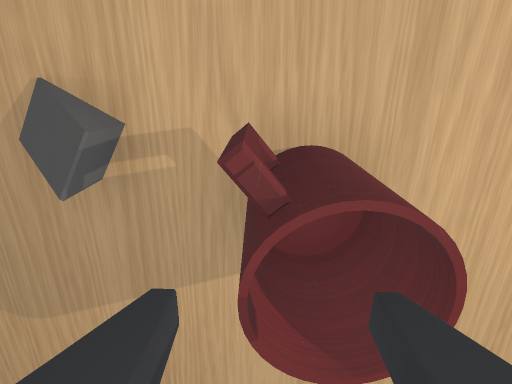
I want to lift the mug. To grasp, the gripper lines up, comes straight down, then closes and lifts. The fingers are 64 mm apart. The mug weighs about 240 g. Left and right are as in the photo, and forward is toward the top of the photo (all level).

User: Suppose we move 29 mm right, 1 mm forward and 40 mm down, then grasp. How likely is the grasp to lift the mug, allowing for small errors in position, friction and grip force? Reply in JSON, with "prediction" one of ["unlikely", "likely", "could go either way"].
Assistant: {"prediction": "unlikely"}
